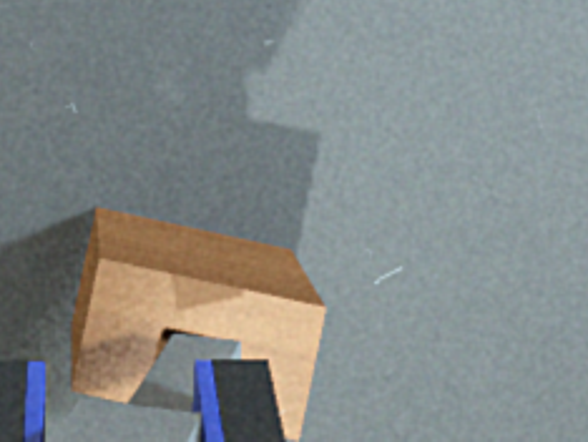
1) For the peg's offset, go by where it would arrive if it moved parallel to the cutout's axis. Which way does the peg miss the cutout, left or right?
right

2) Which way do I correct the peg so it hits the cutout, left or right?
left

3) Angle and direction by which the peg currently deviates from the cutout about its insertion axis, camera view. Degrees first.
13° counterclockwise

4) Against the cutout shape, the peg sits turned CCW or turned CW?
CCW

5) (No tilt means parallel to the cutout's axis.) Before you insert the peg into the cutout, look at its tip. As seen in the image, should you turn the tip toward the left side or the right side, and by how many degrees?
The left side, 16 degrees

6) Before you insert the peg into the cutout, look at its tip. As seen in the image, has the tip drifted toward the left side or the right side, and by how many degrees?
The right side, 16 degrees

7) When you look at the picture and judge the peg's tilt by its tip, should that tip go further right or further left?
The tip should go further left.

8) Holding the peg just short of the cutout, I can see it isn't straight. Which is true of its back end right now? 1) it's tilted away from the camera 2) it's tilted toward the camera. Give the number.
2

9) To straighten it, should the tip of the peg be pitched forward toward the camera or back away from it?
The tip should be pitched forward toward the camera.

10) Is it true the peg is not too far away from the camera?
Yes

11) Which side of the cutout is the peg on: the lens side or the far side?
the lens side
